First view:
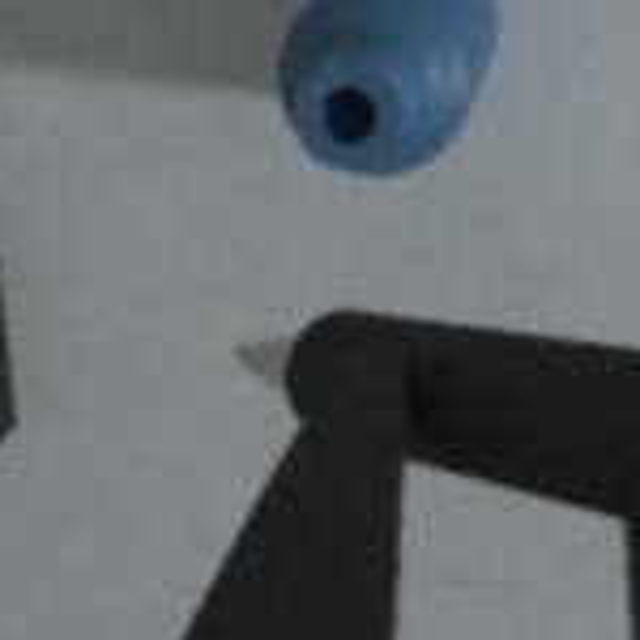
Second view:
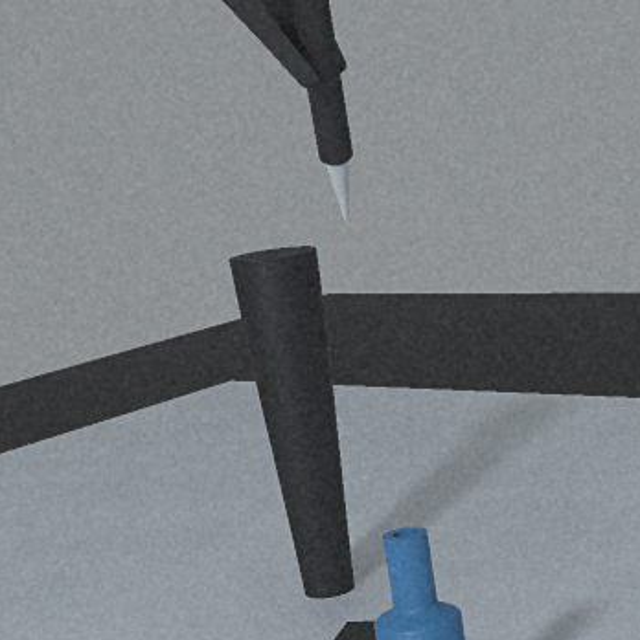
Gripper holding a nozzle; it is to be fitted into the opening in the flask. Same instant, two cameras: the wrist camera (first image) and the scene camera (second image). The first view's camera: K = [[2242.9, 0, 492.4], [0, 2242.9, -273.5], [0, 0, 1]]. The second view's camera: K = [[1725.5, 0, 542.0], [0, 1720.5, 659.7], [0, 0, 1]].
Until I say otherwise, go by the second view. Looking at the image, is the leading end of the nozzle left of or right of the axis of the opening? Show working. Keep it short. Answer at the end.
Tip at x=347, y=221, opening at x=404, y=533
Gap along the axis ≈ 86.1 mm
Pushed straight in, it lands at x=395, y=537
Its miss has a component of 9.5 px left
Scale that way ≈ 3.62 px/mm
Offset = 9.5 / 3.62 = 2.6 mm
So: Left

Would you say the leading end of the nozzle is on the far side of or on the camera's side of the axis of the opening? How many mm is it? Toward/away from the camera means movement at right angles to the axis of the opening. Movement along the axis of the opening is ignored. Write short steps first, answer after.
The second view: tip at x=347, y=221, opening at x=404, y=533
The first view: tip at x=238, y=353, opening at x=347, y=116
Let g be the gap along the axis, d the offset away from the second view's camera, and s the offset to the right in the second view
s ≈ -2.6 mm
In the second view it looks 82.1 mm out along the axis: 0.96 g + 0.27 d = 82.1
In the first view it looks 19.0 mm out along the axis: 0.23 g + 0.82 d - 0.52 s = 19.0
Solving: g = 86.3 mm, d = -2.7 mm
So: 2.7 mm to the camera's side

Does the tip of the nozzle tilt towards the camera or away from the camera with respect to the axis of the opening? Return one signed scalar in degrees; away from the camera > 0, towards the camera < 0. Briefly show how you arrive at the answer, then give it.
If it were straight, the nozzle would be seen about 84° from end-on
It's seen about 52° from end-on
Its back end leans 84 - 52 = 32° towards the camera, so its tip points away from the camera
So: 32
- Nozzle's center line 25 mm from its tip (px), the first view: x=368, y=379
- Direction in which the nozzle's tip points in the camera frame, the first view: [-0.44, 0.18, 0.88]
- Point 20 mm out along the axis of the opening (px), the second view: x=394, y=464
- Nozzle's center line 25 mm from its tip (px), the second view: x=333, y=140
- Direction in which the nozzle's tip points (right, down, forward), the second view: [0.04, 0.60, 0.80]
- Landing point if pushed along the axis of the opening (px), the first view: x=379, y=128
